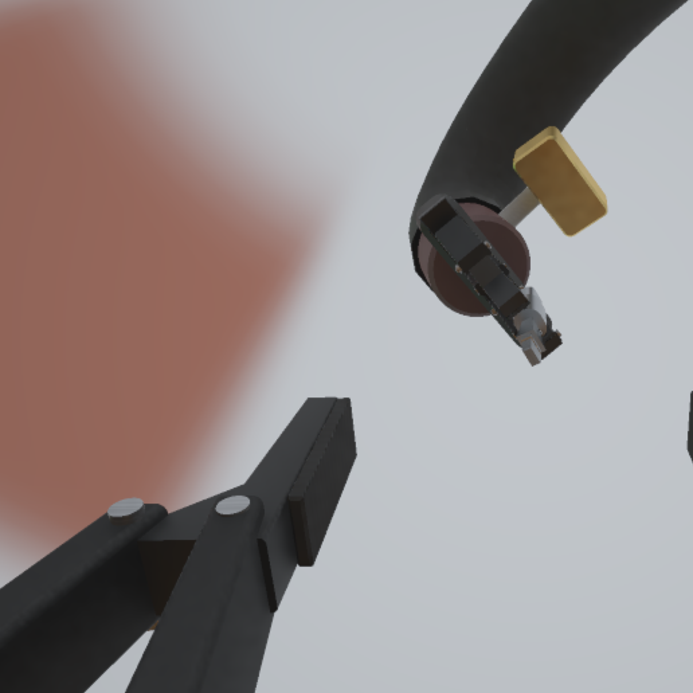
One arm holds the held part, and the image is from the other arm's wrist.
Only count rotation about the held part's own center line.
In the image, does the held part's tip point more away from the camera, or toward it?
toward

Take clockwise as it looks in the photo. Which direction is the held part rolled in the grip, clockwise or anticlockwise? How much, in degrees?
clockwise, 8°

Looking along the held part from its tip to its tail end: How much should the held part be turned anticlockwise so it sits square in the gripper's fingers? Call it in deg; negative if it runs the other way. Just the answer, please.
8
